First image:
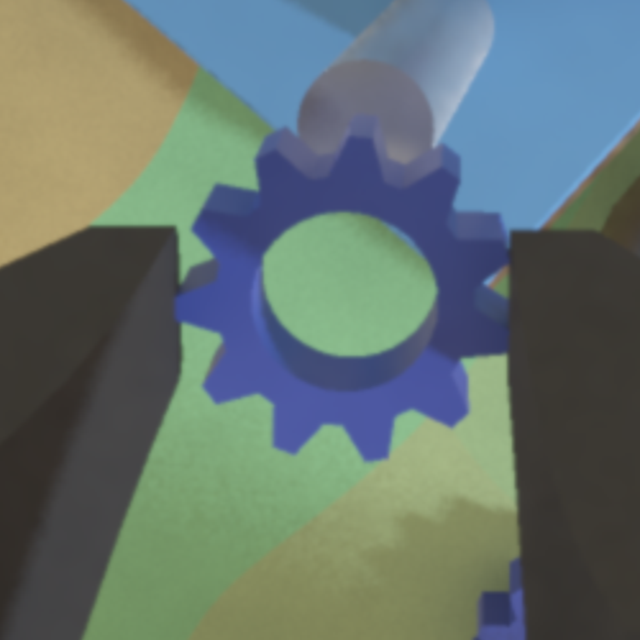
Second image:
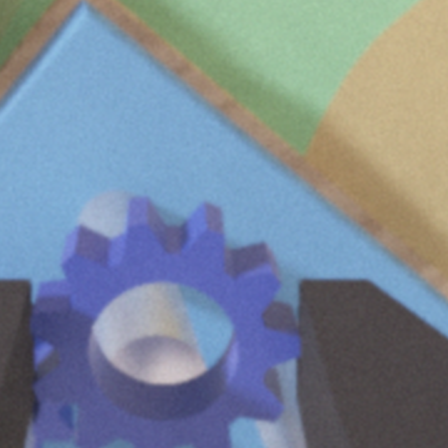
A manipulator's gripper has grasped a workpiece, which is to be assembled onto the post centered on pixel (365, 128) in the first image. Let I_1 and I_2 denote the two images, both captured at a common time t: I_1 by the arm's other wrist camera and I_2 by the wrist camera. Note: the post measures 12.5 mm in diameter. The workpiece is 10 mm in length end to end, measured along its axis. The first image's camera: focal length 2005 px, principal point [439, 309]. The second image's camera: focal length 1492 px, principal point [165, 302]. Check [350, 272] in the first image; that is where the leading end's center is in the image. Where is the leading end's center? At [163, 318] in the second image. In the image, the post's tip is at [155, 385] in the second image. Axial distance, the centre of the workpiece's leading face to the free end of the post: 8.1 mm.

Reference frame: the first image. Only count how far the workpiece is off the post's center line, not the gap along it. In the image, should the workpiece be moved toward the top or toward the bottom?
Top
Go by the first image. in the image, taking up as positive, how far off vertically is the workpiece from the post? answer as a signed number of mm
-11.3 mm
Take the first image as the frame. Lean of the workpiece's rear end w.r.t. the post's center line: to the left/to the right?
Right
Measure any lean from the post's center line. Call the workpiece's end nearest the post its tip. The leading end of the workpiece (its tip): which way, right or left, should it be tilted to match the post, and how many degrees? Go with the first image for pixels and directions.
Right, 6°
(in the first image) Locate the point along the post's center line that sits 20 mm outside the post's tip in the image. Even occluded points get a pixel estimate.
[329, 176]
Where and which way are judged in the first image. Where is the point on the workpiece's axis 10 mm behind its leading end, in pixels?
[344, 303]
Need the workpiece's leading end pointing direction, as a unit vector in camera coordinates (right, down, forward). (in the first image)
[0.01, -0.27, 0.96]
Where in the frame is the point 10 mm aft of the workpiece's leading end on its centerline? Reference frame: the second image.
[163, 353]
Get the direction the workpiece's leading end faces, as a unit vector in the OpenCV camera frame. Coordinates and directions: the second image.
[0.00, -0.34, 0.94]
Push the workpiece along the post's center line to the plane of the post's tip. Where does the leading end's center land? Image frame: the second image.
[156, 294]
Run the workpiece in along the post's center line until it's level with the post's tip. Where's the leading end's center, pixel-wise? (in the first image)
[364, 249]
